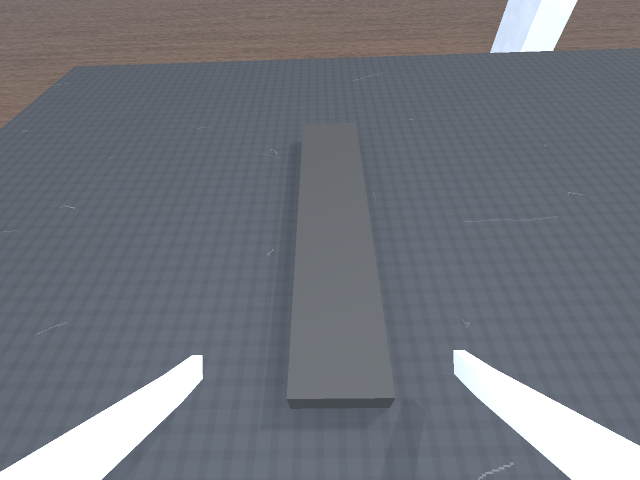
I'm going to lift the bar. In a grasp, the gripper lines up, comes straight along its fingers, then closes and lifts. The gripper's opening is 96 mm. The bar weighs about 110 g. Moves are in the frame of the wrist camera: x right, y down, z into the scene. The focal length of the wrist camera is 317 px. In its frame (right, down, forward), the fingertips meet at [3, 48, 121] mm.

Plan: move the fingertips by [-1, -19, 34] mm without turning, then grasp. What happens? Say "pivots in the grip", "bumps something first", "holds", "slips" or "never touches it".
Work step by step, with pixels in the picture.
Open fingertips: [226, 300] and [422, 295]
Their height above the table: 8 mm
Way in: clear.
The fingers overlap it by 14 mm from their tips.
Width at the pads: 40 mm
Once gripped, the pads press on it head-on.
Weight: about 110 g
Center of mass: [333, 222]
The pads can hold that.
Answer: holds

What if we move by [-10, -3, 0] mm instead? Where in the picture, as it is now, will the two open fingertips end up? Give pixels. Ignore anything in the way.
[176, 359] and [427, 354]
